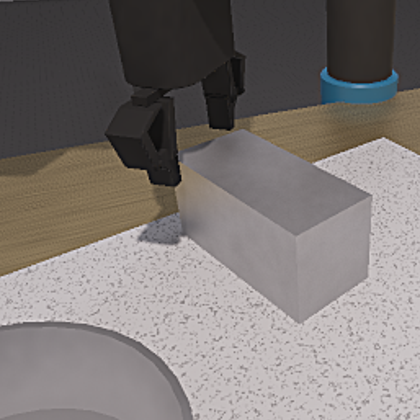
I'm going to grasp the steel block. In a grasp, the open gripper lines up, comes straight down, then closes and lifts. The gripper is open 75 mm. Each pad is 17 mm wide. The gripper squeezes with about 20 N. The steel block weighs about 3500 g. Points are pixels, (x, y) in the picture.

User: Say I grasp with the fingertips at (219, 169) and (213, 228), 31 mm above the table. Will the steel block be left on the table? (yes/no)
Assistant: yes
